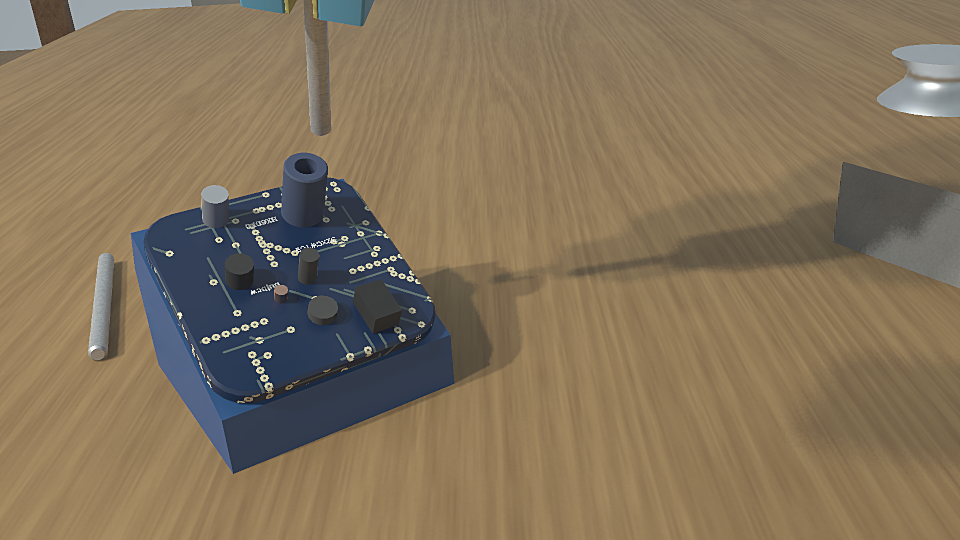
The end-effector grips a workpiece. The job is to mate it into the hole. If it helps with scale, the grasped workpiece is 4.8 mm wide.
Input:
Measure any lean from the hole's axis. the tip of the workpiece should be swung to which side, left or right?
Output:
left
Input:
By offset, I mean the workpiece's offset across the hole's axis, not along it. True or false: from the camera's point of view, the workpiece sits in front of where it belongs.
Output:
False
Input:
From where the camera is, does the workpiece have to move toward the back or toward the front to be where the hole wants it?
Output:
front
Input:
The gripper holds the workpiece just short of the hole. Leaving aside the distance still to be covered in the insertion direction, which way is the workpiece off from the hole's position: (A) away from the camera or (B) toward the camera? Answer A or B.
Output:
A
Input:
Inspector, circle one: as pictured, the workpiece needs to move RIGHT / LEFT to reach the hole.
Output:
Left
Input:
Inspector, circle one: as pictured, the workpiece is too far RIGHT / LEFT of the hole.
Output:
Right
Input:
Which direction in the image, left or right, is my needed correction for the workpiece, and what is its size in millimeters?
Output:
Left, 2.7 mm
